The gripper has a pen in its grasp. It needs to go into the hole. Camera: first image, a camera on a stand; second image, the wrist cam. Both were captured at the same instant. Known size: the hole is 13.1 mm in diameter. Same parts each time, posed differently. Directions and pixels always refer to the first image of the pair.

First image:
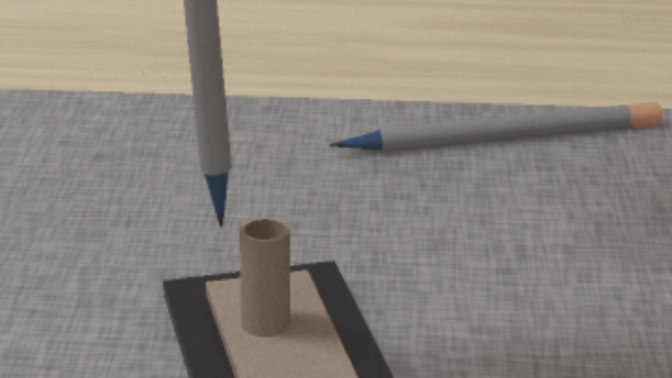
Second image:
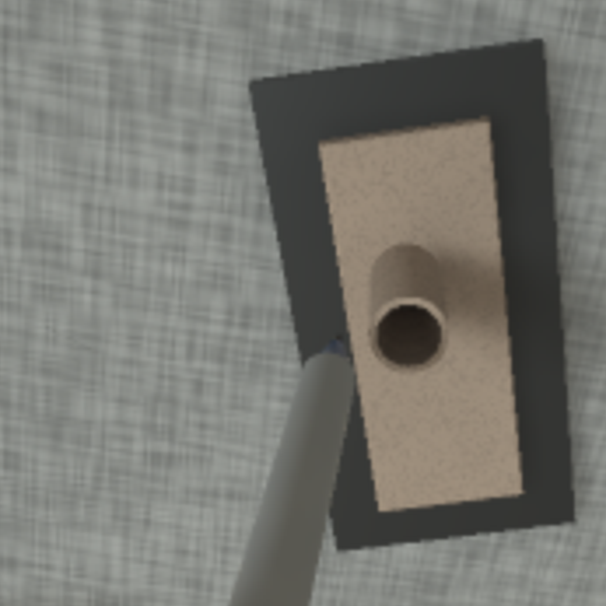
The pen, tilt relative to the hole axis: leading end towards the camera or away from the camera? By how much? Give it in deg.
Towards, 0.1°

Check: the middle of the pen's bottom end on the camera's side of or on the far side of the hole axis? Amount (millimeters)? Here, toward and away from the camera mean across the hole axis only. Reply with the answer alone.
Camera's side, 0.5 mm

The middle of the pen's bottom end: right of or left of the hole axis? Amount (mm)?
Left, 13.8 mm

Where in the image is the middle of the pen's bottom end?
[221, 226]

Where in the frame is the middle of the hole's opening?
[264, 229]

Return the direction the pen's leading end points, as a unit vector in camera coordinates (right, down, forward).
[0.08, 0.87, 0.49]

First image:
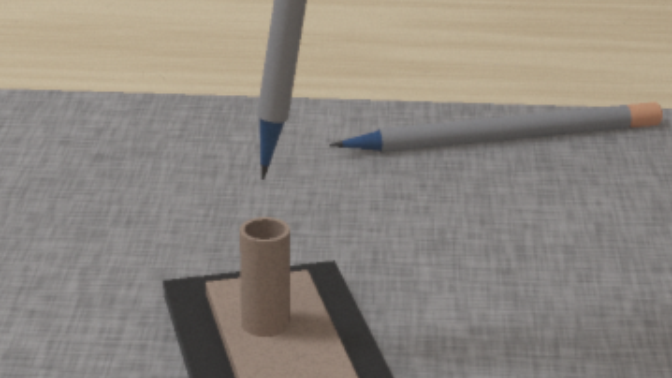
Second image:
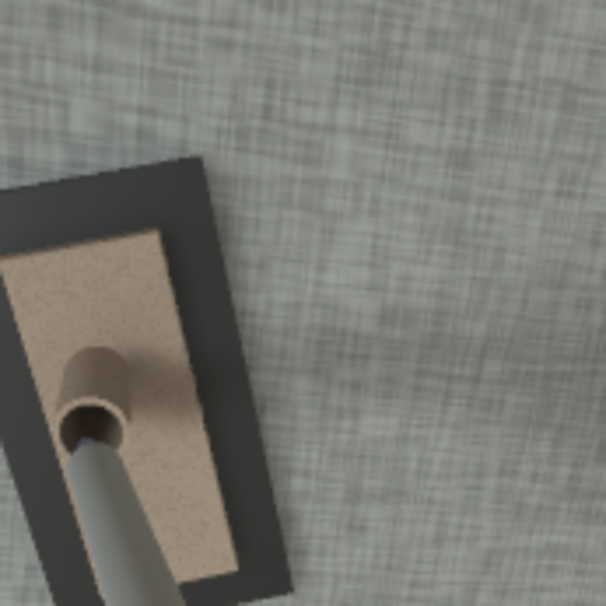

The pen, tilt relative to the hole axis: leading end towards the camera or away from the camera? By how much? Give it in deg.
Towards, 5.5°

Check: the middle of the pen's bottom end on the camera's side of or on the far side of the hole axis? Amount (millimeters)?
Far side, 5.1 mm

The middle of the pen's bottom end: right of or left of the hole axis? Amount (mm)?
Left, 0.5 mm

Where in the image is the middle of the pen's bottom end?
[262, 179]

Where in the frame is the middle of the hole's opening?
[264, 229]

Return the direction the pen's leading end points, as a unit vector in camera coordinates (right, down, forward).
[-0.14, 0.91, 0.40]

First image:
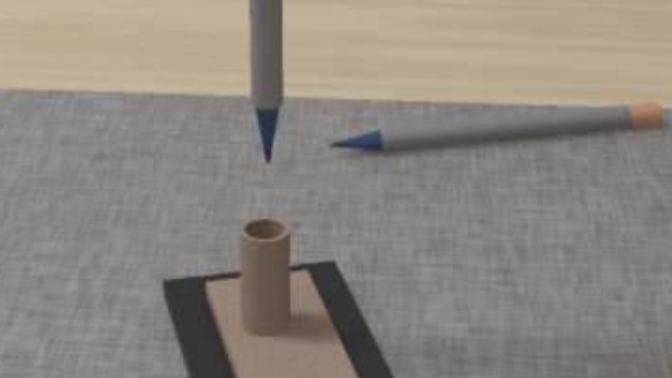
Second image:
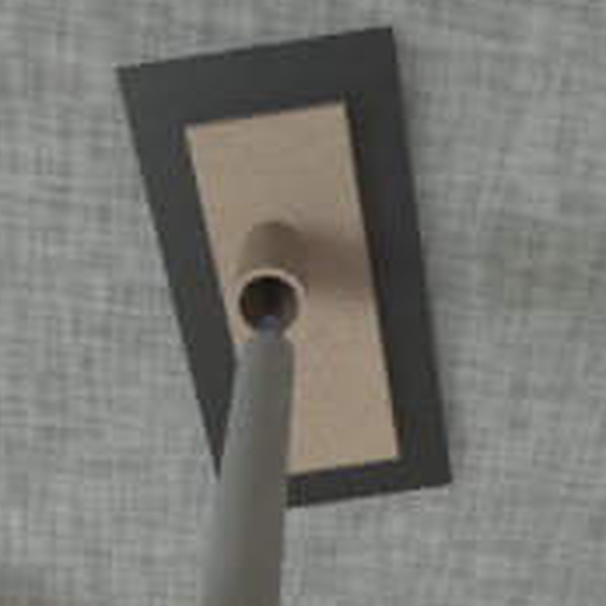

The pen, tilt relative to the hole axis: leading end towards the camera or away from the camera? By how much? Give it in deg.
Away, 1.9°

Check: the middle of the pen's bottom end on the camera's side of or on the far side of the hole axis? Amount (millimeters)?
Far side, 5.9 mm

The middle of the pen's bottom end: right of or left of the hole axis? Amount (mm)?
Right, 1.2 mm

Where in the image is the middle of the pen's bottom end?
[268, 162]

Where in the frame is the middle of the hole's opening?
[264, 229]

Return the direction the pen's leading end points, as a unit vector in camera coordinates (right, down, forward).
[0.02, 0.86, 0.52]

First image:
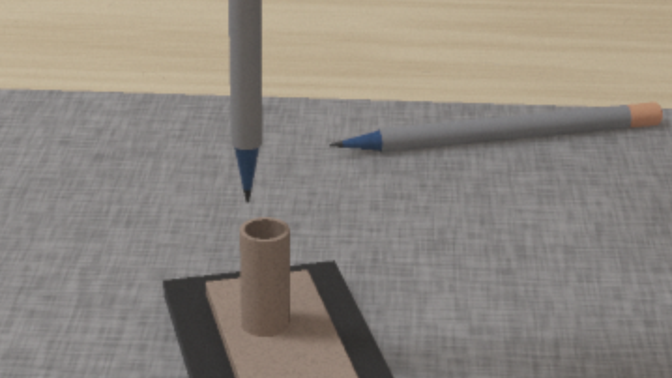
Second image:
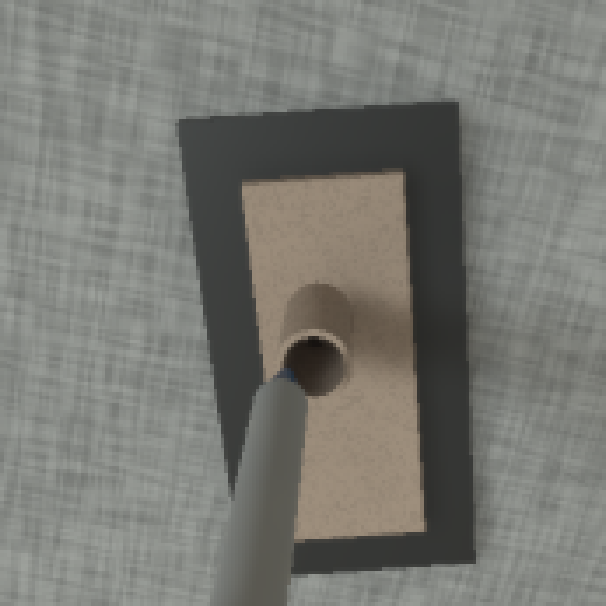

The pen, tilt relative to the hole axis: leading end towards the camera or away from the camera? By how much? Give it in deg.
0.0°

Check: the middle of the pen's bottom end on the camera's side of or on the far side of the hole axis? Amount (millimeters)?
Far side, 2.4 mm

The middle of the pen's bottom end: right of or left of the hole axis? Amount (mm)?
Left, 5.4 mm

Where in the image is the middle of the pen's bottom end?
[247, 202]

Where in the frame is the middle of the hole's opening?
[264, 229]

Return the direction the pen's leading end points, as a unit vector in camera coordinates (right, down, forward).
[0.01, 0.87, 0.49]

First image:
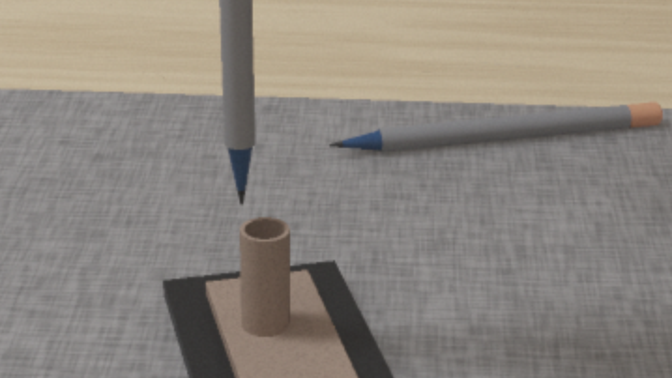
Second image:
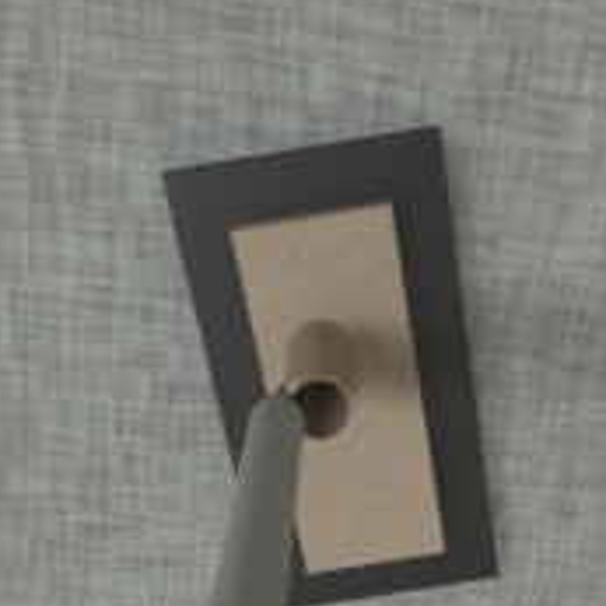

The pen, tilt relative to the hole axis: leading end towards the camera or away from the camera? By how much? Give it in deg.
Towards, 2.8°

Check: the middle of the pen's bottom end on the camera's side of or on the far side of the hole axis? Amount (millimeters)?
Far side, 7.1 mm

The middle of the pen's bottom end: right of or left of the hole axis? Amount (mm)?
Left, 7.3 mm

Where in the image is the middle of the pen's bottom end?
[241, 204]

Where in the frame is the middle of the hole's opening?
[264, 229]

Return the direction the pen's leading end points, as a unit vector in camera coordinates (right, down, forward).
[0.03, 0.89, 0.45]
